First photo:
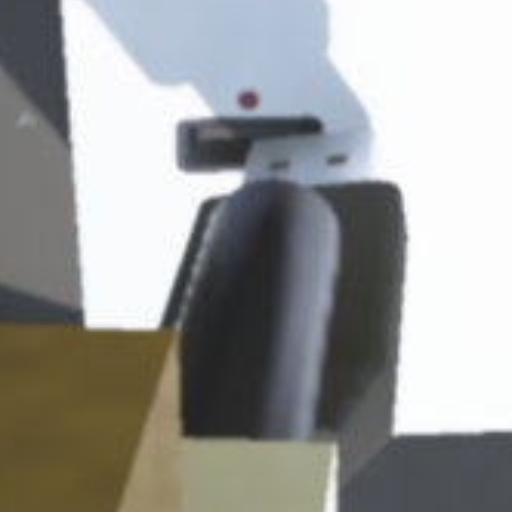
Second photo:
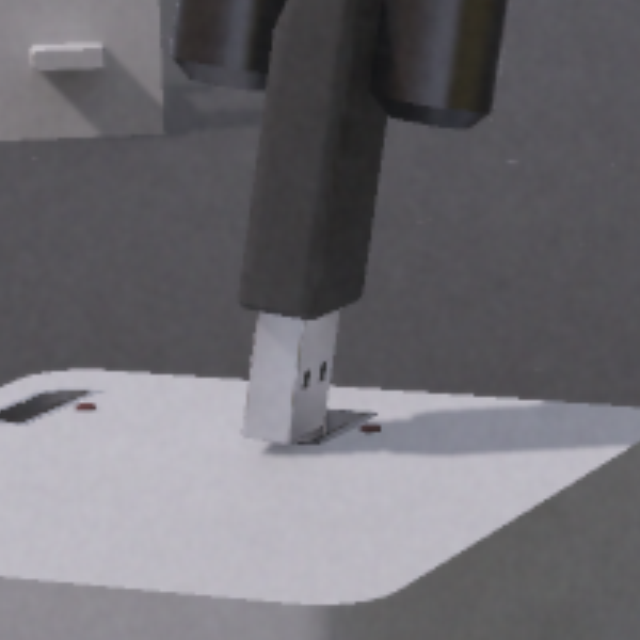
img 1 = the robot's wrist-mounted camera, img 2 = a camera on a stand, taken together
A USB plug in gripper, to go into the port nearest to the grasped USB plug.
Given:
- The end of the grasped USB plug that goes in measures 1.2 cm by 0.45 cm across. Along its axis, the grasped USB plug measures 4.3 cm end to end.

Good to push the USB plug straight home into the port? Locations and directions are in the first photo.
No. Tilt the USB plug's tail end 6 deg right and 8 deg farther from the camera, pivoting on its tip. Turn it 9 deg clockwise, as seen from its tail end. Move the USB plug 6.5 mm left. Then push it straight in.
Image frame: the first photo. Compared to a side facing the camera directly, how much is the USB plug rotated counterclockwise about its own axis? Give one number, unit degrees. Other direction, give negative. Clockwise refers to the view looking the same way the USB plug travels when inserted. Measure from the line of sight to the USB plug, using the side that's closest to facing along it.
+18
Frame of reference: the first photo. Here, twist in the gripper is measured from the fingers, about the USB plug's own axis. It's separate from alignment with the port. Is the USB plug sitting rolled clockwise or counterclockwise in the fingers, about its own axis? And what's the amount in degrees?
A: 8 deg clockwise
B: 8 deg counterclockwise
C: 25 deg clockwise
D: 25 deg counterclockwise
B
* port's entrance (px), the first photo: [249, 145]
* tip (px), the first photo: [318, 154]
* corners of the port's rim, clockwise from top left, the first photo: [182, 124], [315, 122], [314, 164], [184, 167]
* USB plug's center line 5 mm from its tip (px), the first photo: [312, 181]
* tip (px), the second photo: [283, 431]
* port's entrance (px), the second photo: [319, 426]
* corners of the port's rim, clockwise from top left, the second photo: [266, 439], [323, 410], [370, 414], [314, 443]
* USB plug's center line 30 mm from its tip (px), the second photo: [327, 108]
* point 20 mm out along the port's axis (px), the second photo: [312, 214]
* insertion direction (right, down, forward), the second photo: [0.02, 0.98, 0.19]
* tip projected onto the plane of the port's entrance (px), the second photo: [283, 441]
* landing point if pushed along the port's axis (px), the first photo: [318, 148]
